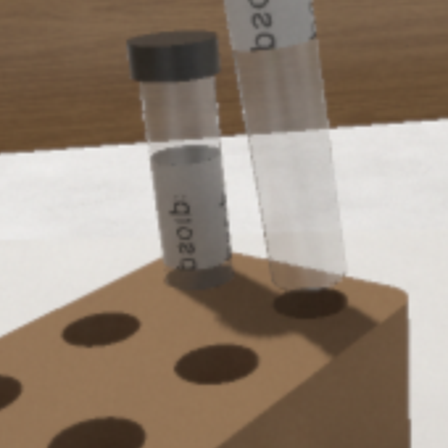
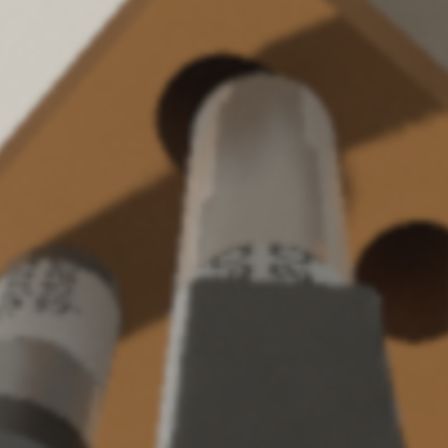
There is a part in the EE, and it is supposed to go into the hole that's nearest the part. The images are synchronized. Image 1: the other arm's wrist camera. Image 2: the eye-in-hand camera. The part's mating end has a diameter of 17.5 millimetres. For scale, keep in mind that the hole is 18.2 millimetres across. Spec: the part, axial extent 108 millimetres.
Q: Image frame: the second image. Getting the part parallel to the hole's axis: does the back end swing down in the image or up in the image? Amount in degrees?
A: Up, 5 degrees

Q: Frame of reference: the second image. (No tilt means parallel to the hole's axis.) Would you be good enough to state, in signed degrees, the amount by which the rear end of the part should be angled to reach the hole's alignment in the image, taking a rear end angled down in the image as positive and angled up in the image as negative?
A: -5°

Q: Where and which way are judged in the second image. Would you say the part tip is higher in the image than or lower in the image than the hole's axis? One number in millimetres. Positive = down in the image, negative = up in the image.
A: 0

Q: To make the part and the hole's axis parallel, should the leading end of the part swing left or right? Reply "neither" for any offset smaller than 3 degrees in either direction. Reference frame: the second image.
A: neither
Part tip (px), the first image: (309, 277)
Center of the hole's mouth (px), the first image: (310, 302)
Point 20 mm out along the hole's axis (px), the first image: (305, 223)
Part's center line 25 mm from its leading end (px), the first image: (294, 173)
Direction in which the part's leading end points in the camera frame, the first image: [0.13, 0.89, 0.43]
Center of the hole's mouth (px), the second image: (223, 120)
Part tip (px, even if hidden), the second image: (263, 138)
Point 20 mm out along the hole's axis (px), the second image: (221, 161)
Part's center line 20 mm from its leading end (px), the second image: (263, 197)
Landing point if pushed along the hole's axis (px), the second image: (262, 122)
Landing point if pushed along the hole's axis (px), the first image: (311, 311)

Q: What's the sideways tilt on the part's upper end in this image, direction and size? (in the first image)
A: Left, 5°

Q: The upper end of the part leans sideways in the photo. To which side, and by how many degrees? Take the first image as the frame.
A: Left, 5°
